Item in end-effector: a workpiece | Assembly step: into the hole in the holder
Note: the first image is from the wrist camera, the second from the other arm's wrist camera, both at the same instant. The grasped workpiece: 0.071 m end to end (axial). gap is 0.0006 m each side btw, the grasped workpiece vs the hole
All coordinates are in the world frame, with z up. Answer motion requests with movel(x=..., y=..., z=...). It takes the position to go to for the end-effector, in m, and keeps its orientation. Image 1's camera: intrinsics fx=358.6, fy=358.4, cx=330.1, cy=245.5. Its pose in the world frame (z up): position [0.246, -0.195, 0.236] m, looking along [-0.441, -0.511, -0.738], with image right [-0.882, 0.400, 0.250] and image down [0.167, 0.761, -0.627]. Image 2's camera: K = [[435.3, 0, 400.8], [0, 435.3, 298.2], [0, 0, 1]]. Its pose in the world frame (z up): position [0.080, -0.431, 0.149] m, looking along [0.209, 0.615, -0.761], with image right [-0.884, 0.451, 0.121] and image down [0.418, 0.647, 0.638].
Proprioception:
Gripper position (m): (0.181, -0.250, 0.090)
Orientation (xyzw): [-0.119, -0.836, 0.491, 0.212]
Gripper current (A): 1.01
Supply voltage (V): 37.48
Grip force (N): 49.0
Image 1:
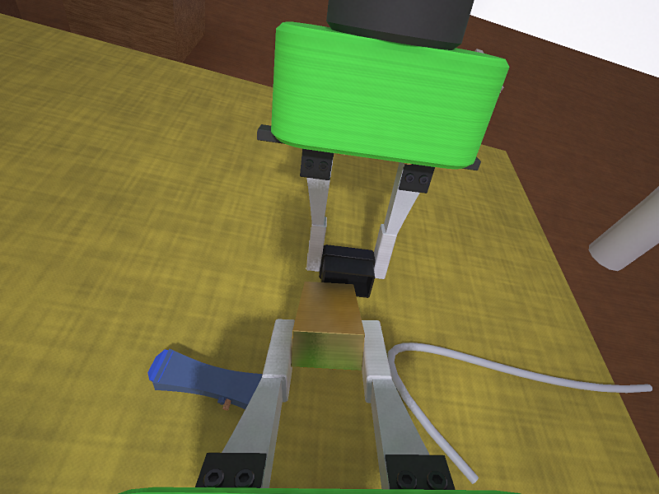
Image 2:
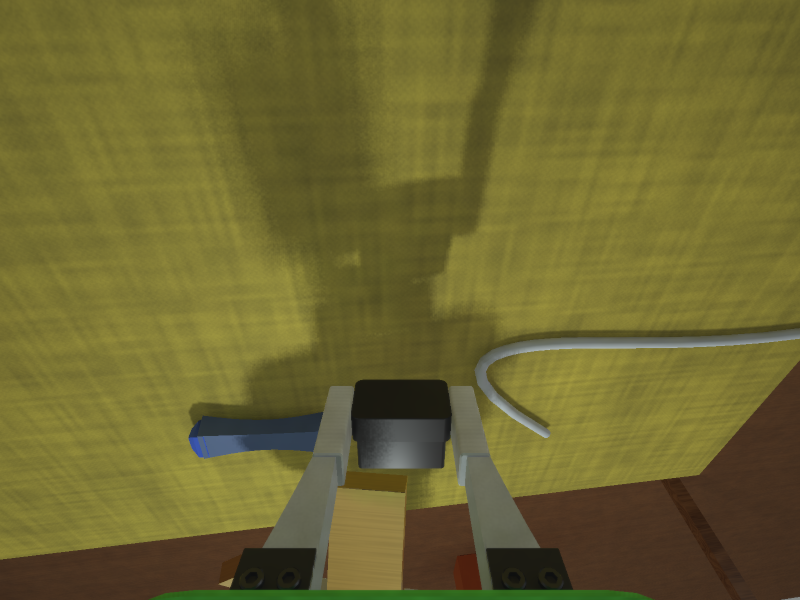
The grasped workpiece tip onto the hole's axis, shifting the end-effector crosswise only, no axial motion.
movel(x=0.170, y=-0.244, z=0.089)
